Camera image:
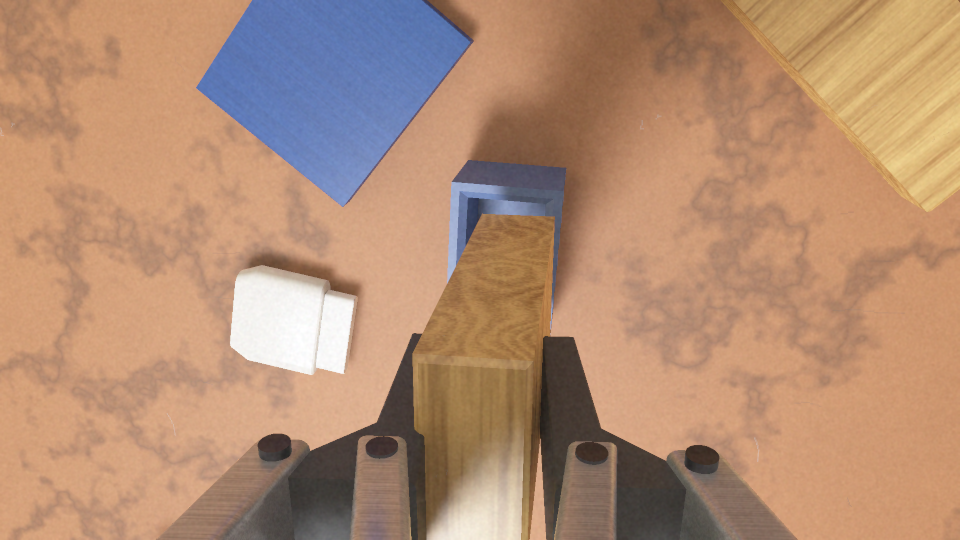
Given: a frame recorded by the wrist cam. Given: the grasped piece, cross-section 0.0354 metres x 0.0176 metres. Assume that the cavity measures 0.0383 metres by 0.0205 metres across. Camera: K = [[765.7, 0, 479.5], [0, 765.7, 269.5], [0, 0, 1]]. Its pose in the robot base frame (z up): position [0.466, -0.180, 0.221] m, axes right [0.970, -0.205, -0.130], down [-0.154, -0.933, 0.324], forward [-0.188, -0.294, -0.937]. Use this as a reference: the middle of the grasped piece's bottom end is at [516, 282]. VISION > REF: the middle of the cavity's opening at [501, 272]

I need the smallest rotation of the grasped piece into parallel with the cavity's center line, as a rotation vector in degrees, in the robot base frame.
[0, 0, 0]
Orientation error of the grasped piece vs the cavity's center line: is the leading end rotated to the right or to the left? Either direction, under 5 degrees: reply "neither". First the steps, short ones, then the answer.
Leading end at [516, 282]
50 mm back along its center line: [494, 372]
If it were straight, that would be at [494, 372]
The difference has a component of 0.0 px to the right
At about 5.29 px/mm, that's 0.0 / 5.29 = 0.0 mm
Its rear end leans asin(0.0 / 50) = 0° that way
Answer: neither
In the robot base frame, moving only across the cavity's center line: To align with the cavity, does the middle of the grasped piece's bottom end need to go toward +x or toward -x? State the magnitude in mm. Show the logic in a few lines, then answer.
Move to the right ≈ -4.6 mm, along [0.90, -0.44, 0.00]
Move further from the camera ≈ 2.7 mm, along [-0.44, -0.90, 0.00]
x: -4.6 × 0.9 + 2.7 × -0.44 = -5.3 mm
Answer: -x, 5.3 mm
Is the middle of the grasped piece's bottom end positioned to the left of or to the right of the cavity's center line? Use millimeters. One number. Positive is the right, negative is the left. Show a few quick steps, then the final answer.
Leading end at [516, 282], cavity at [501, 272]
Gap along the axis ≈ 11.7 mm
Pushed straight in, it lands at [520, 267]
Its miss has a component of 17.4 px to the right
Scale that way ≈ 3.77 px/mm
Offset = 17.4 / 3.77 = 4.6 mm
Answer: 4.6
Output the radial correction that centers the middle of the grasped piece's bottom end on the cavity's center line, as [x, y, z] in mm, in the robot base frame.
[-5.4, -0.4, 0.0]
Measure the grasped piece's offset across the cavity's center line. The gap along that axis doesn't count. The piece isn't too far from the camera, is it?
No, it isn't.
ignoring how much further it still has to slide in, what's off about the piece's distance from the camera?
it's too close
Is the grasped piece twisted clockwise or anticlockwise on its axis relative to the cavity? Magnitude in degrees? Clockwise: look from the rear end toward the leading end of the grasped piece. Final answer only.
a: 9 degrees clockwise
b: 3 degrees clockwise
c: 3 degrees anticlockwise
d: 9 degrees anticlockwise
c
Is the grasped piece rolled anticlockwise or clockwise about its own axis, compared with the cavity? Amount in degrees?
anticlockwise, 3 degrees
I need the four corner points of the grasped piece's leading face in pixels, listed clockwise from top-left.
[486, 216], [550, 219], [545, 345], [485, 341]
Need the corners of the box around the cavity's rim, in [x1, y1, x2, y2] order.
[460, 199, 545, 341]
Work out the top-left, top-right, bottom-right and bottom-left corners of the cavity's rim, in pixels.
[466, 199], [545, 205], [534, 341], [460, 334]
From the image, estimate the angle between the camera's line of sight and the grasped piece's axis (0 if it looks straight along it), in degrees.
20 degrees
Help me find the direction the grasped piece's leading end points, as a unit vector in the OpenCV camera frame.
[0.13, -0.32, 0.94]
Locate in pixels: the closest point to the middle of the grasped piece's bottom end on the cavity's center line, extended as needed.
[496, 287]
